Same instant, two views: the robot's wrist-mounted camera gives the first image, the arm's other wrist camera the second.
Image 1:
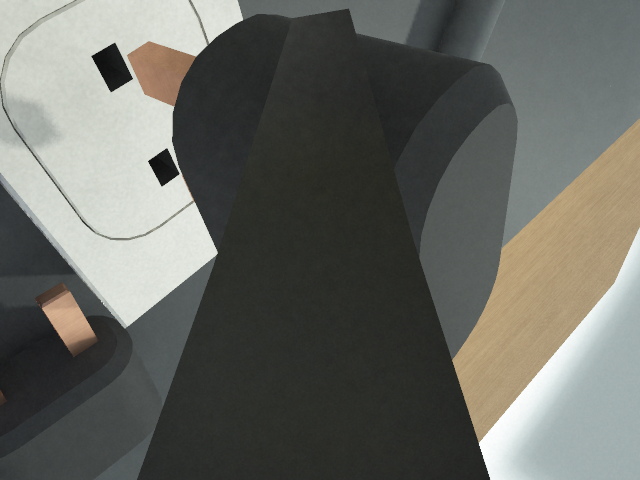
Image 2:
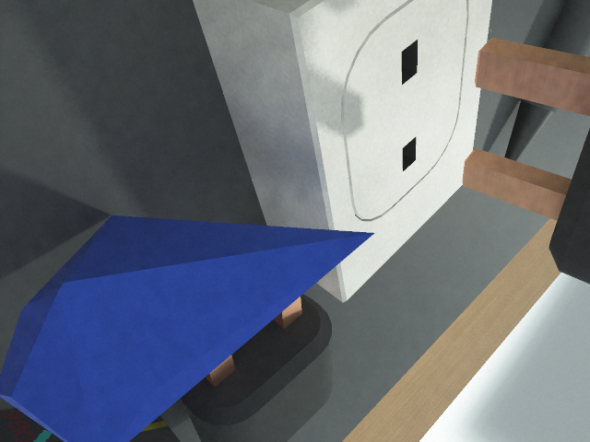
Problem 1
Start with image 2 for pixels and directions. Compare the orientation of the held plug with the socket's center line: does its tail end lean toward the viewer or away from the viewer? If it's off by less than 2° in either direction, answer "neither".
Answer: Away
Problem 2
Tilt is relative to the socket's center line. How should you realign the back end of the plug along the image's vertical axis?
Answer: Tilt it down
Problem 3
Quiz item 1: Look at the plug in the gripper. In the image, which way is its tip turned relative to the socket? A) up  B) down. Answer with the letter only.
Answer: B
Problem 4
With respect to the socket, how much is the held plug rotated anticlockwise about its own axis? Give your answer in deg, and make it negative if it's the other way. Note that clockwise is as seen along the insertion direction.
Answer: -1.4
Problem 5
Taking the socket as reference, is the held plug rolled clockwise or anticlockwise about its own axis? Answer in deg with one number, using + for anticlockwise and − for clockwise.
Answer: -1.4
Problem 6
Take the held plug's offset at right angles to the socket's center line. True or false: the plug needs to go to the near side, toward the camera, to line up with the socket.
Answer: False
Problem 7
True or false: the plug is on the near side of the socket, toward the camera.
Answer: True
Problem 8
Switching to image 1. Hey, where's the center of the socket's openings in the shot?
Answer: (140, 122)
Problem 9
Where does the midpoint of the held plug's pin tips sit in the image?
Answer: (171, 129)
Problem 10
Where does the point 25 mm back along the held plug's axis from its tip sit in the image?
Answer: (288, 181)
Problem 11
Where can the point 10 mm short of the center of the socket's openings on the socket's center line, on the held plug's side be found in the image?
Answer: (170, 142)
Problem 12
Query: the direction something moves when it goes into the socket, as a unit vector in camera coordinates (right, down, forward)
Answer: [-0.68, -0.46, 0.57]
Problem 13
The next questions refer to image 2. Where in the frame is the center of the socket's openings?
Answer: (409, 112)
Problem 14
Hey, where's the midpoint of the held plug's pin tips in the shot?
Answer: (473, 119)
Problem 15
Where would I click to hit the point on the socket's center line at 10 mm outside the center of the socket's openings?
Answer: (454, 131)
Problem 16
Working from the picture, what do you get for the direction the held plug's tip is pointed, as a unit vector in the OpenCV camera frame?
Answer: [-0.76, -0.39, 0.52]
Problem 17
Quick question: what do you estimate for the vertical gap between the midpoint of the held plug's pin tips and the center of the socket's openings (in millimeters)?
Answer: 13.4 mm
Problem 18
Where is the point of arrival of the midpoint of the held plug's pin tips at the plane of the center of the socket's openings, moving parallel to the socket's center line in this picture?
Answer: (409, 94)
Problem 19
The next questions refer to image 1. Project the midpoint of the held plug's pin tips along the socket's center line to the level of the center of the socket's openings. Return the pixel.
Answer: (129, 102)
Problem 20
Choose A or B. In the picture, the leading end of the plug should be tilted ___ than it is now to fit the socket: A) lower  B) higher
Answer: B
